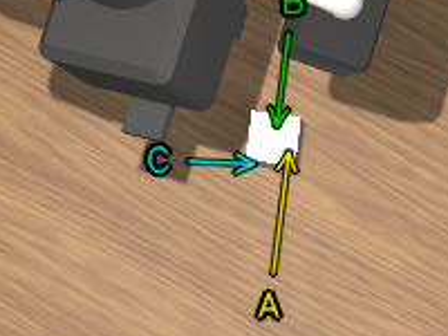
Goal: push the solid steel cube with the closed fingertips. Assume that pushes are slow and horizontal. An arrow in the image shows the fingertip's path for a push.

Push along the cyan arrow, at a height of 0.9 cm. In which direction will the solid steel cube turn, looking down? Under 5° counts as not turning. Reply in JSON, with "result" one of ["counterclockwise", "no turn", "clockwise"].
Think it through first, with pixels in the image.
The push goes from [188, 161] to [253, 164].
In the image, it goes mostly right.
The center of mass is at [273, 141].
The push's line passes below the center of mass.
Pushing right, below the center of mass, turns it counterclockwise.
Answer: {"result": "counterclockwise"}
